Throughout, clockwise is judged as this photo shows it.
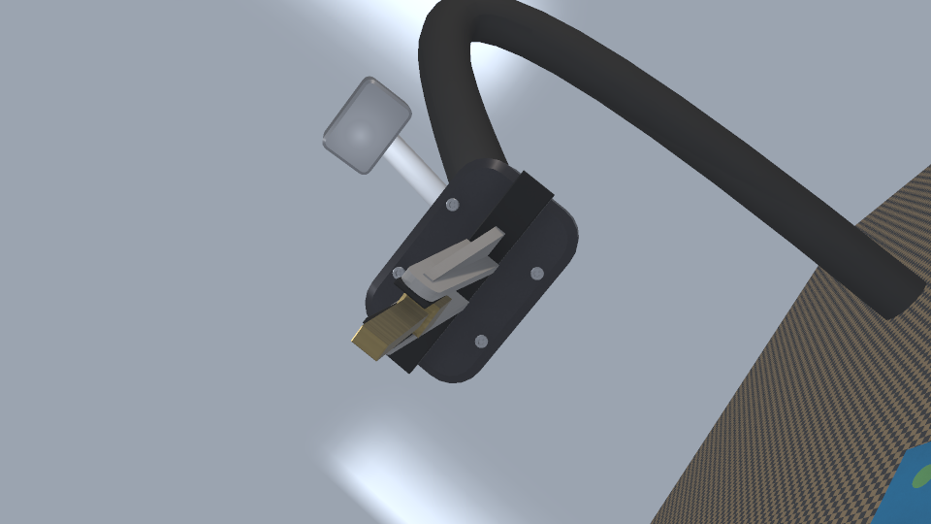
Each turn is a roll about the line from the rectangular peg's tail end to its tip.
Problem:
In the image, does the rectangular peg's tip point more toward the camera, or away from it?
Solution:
toward
